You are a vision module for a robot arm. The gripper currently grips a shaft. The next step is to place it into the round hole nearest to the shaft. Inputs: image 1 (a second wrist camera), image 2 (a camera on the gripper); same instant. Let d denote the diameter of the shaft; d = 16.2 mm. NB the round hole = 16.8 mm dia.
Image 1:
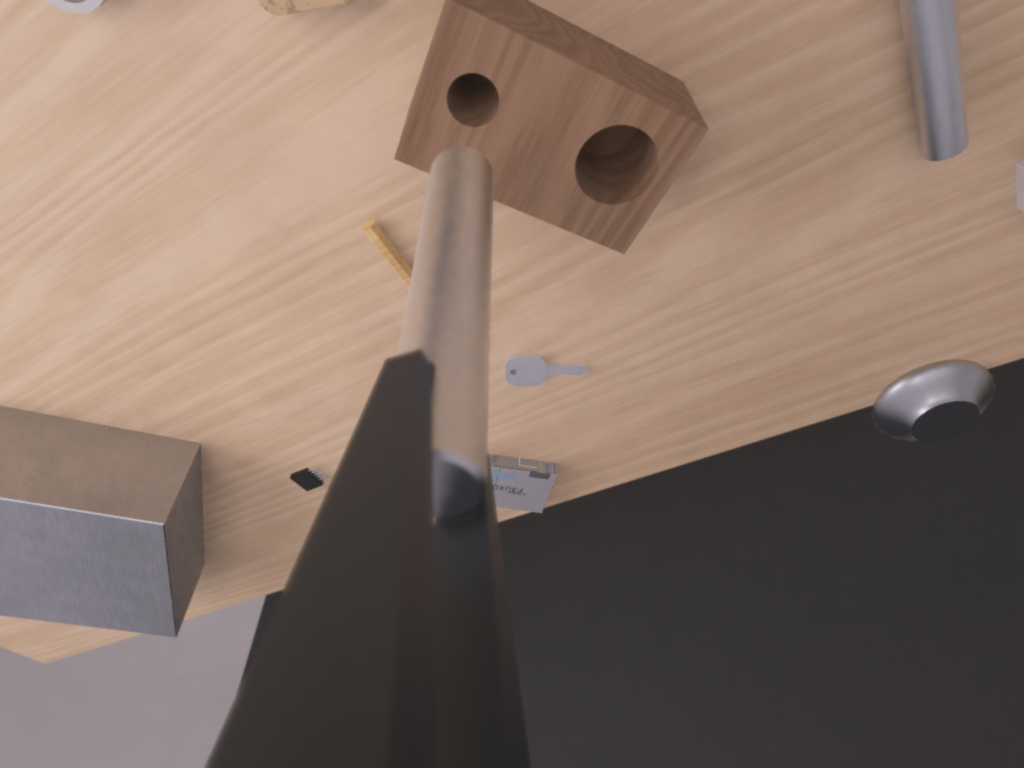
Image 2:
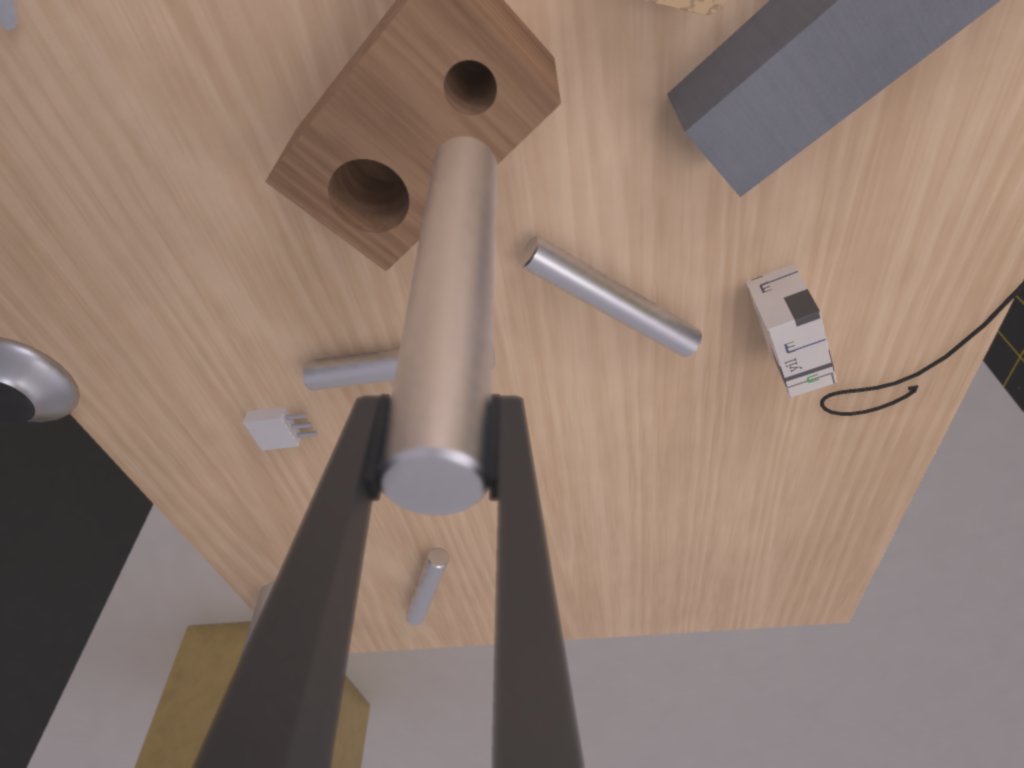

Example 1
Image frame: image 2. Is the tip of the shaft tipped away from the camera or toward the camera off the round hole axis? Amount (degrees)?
Toward, 1°
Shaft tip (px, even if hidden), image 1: (462, 175)
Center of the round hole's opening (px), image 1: (473, 100)
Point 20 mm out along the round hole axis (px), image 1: (470, 126)
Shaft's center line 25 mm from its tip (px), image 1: (457, 225)
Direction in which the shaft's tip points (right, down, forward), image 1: [-0.01, -0.69, 0.72]
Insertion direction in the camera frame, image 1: [0.00, -0.70, 0.71]
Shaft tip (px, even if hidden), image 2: (465, 166)
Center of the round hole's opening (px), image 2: (470, 88)
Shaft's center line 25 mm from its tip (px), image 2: (460, 217)
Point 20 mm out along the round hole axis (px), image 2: (467, 113)
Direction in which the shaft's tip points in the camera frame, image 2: [0.00, -0.71, 0.70]
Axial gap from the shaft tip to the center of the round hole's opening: 53 mm
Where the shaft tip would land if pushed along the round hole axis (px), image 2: (474, 88)
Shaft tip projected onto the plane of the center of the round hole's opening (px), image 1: (471, 96)
